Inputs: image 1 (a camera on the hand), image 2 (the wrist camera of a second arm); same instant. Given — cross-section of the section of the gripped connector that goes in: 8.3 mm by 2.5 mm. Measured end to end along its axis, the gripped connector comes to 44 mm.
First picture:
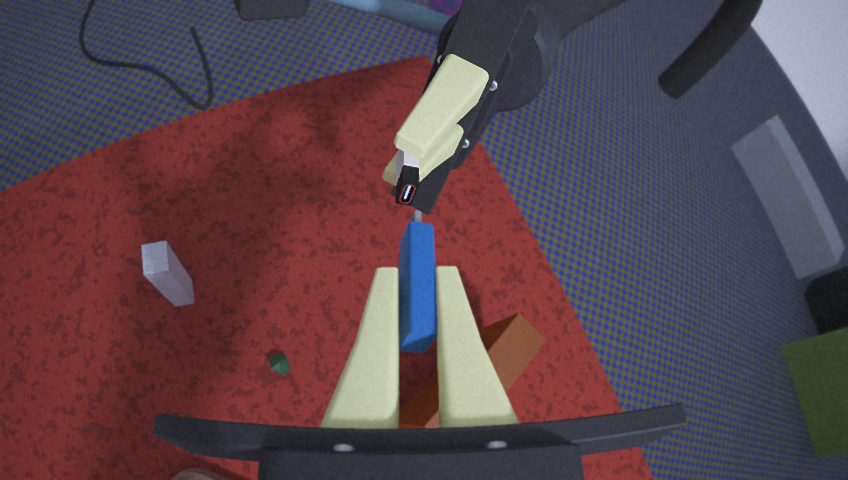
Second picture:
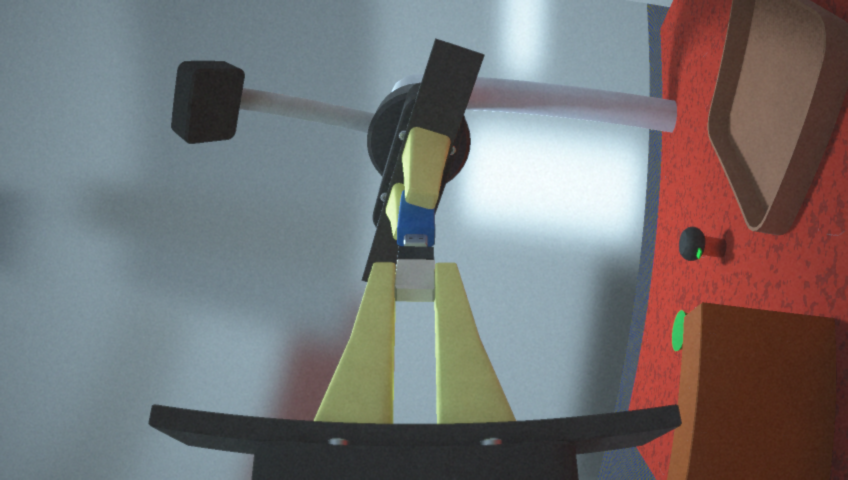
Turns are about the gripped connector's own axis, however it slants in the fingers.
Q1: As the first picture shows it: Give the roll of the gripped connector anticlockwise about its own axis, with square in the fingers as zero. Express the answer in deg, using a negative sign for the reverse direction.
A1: -16

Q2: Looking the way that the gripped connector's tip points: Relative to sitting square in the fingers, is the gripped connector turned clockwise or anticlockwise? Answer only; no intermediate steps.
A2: clockwise

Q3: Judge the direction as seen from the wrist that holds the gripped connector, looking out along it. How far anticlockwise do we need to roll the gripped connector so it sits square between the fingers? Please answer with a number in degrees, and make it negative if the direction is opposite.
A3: 16

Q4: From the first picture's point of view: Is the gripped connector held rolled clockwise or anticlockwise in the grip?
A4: clockwise
